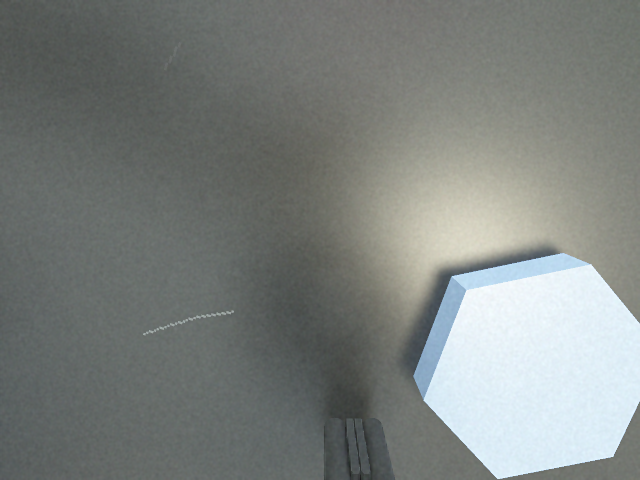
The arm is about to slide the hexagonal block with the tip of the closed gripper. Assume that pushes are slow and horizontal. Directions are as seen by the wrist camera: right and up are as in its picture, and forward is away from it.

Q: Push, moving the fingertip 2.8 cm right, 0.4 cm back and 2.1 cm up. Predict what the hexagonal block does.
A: It slides, and turns clockwise by about 20° (seen from above).
